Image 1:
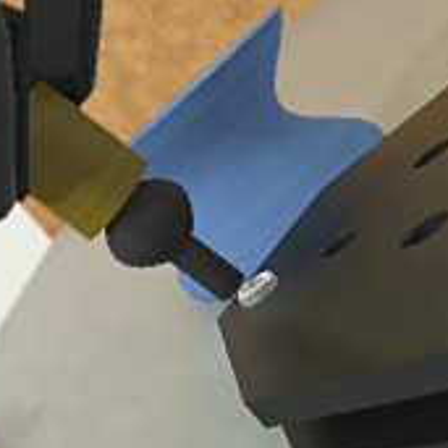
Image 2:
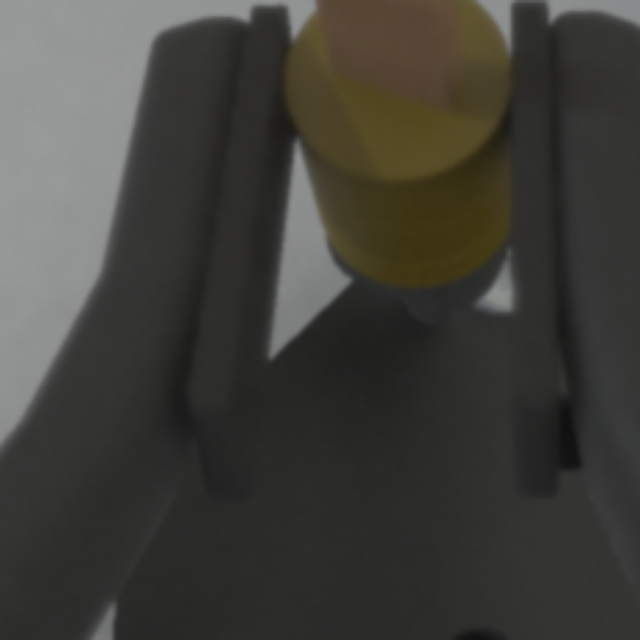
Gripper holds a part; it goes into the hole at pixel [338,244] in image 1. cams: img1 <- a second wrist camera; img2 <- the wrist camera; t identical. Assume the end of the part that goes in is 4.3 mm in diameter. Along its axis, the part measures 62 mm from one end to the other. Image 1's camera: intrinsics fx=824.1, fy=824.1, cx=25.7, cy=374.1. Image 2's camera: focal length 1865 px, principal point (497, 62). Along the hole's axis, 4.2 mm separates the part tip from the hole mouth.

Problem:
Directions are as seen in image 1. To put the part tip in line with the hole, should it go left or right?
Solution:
right
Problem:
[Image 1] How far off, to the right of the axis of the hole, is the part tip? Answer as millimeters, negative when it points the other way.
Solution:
-12.8
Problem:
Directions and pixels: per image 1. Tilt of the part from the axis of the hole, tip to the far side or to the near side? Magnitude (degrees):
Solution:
far side, 4°
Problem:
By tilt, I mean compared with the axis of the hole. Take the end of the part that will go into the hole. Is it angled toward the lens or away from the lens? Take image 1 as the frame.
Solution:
Away from the lens
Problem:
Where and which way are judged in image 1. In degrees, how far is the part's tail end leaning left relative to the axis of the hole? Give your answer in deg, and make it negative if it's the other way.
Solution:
11
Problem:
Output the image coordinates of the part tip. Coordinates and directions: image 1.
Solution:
(233, 287)
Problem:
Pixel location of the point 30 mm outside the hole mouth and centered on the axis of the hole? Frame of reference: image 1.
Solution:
(180, 52)
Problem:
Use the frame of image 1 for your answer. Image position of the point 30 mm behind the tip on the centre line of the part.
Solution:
(40, 142)
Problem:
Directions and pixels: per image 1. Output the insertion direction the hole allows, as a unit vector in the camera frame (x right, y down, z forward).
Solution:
[0.67, 0.72, 0.15]
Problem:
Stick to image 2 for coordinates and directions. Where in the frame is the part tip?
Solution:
(435, 294)
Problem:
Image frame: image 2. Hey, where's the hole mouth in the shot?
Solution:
(567, 432)
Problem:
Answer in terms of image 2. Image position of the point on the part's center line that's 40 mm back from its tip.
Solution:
(389, 21)
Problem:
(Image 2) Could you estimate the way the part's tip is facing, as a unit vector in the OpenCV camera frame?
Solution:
[0.03, 0.44, 0.90]
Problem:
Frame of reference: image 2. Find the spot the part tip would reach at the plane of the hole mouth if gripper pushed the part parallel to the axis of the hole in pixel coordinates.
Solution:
(427, 309)
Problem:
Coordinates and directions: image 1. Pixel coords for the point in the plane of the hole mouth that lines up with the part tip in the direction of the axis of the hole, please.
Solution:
(254, 312)
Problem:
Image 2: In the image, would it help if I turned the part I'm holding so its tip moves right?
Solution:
No
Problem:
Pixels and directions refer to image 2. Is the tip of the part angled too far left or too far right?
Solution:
Too far right
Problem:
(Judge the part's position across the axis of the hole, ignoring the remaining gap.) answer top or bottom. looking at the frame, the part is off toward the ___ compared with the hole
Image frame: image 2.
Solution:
top
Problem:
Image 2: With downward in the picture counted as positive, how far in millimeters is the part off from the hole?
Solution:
-8.3 mm
